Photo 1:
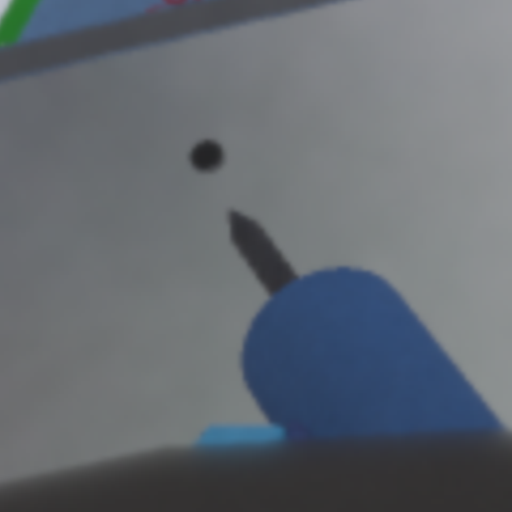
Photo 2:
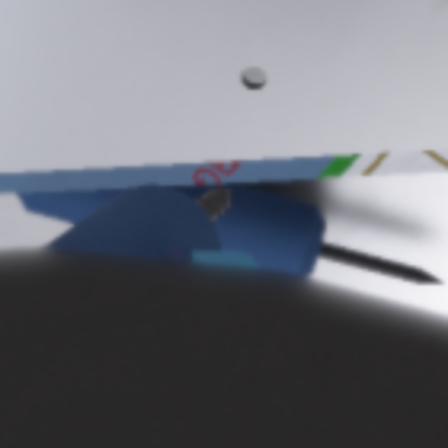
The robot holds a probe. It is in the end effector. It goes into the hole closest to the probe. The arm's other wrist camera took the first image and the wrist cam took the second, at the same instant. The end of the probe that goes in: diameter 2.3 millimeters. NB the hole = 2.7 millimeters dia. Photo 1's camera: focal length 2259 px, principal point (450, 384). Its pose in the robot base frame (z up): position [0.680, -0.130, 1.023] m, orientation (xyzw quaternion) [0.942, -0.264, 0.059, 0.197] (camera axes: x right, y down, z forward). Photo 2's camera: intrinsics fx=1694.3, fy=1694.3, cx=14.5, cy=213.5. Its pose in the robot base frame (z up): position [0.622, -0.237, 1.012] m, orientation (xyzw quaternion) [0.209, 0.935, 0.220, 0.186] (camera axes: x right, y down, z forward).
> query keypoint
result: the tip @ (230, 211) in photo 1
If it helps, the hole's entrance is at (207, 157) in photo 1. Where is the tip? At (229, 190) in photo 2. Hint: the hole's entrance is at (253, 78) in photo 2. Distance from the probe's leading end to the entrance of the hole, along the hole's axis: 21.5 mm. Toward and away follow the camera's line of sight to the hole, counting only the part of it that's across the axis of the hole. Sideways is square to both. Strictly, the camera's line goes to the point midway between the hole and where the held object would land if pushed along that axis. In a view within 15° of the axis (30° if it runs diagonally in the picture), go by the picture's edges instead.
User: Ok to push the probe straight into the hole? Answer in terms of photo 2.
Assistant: No. Swing the probe's back end 13.1° right and 9.6° away from the camera, pivoting on its tip. Move the probe 0.12 cm left and 0.14 cm toward the camera. Then push it straight in.
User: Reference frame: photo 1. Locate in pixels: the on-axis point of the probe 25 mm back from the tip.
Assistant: (361, 394)
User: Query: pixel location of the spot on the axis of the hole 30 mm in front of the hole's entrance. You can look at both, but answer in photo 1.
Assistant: (260, 268)
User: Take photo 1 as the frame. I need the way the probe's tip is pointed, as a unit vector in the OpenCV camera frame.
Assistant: [-0.39, -0.51, 0.77]
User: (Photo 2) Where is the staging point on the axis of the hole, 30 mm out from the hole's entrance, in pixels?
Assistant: (207, 219)
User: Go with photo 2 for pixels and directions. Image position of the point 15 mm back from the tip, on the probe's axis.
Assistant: (174, 235)
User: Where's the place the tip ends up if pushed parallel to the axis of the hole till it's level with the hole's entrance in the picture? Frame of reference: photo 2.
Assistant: (260, 93)
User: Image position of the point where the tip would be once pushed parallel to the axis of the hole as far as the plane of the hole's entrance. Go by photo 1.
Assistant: (195, 137)
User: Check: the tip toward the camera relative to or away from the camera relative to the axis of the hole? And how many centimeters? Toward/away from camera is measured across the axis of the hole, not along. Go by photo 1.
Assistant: Toward, 0.18 cm
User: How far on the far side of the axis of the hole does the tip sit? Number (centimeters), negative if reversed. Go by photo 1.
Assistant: -0.18
